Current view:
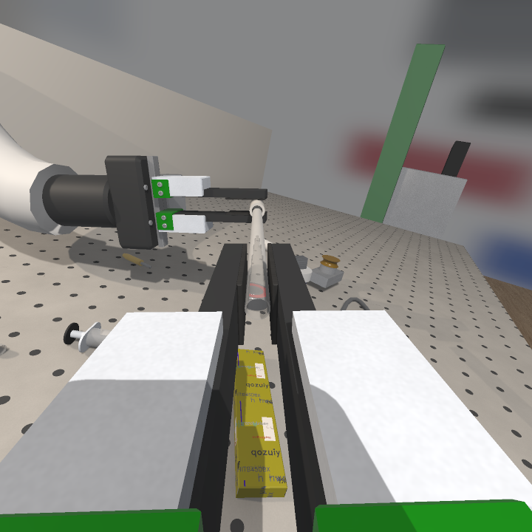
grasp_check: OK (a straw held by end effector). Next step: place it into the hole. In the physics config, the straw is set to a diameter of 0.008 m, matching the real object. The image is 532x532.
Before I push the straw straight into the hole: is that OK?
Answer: Yes. It's lined up and straight, so push it straight in.
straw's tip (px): (257, 212)
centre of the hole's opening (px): (257, 210)
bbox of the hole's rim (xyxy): [251, 205, 262, 216]
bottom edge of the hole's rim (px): (257, 216)
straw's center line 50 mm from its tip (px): (257, 225)
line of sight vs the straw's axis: 10.1 degrees
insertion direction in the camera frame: [-0.03, -0.35, 0.93]
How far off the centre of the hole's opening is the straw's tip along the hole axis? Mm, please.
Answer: Can't tell exactly when looking along the axis: probably 1 to 28 mm. A look from the side would settle it.
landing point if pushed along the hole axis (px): (257, 210)
